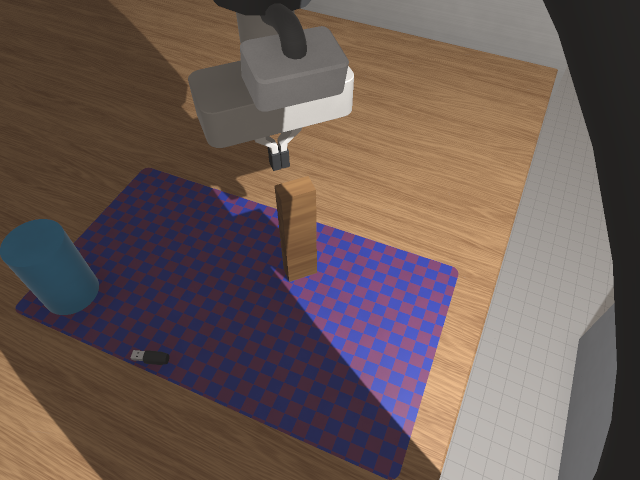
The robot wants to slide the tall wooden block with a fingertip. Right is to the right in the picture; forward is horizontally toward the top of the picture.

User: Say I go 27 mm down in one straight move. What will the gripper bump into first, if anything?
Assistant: Nothing
